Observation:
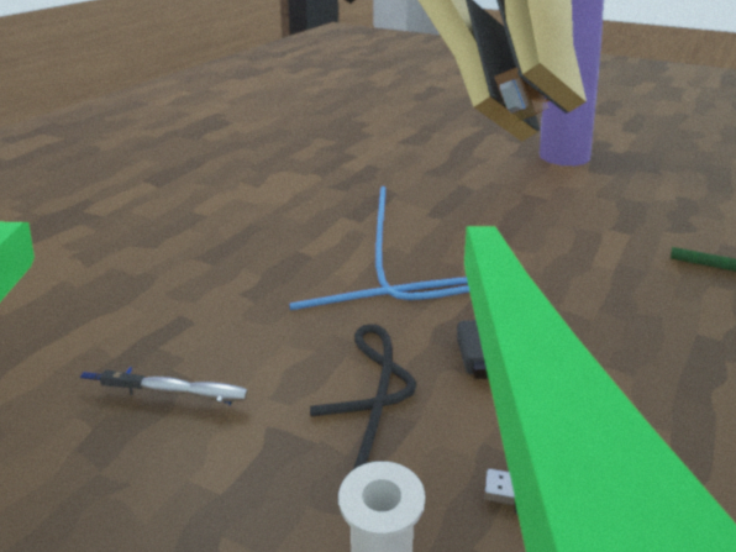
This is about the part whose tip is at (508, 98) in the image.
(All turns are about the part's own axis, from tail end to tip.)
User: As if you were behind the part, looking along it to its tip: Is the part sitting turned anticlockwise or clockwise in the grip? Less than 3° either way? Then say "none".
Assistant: anticlockwise
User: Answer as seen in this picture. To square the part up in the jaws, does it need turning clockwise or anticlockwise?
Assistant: anticlockwise
